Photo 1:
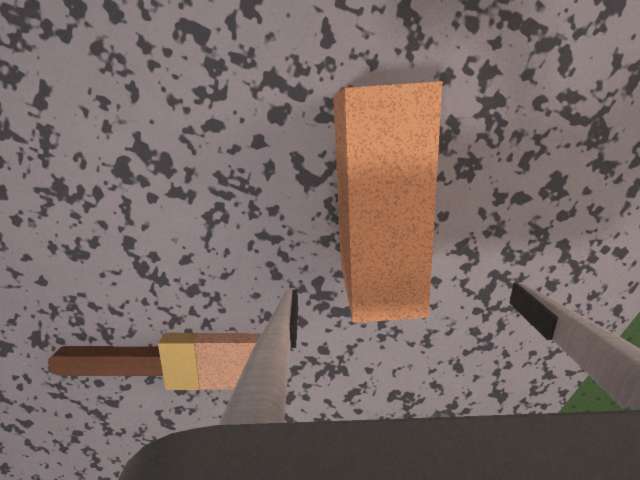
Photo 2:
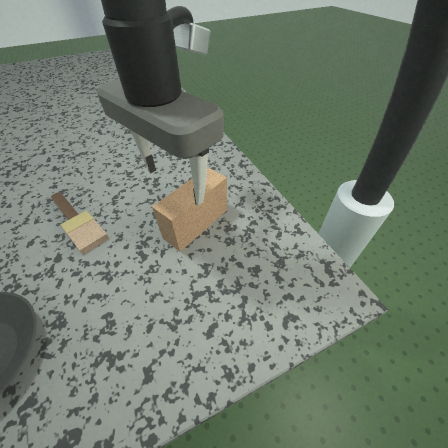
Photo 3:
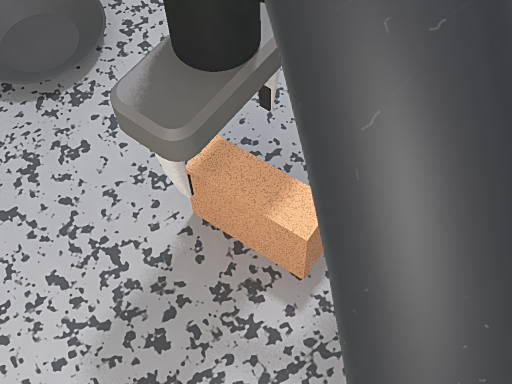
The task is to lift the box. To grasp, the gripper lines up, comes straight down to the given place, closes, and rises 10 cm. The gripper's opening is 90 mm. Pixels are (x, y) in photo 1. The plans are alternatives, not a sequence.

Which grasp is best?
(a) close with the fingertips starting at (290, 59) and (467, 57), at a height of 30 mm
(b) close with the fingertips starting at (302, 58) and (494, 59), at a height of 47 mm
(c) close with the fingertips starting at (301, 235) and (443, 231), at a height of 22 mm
(c)
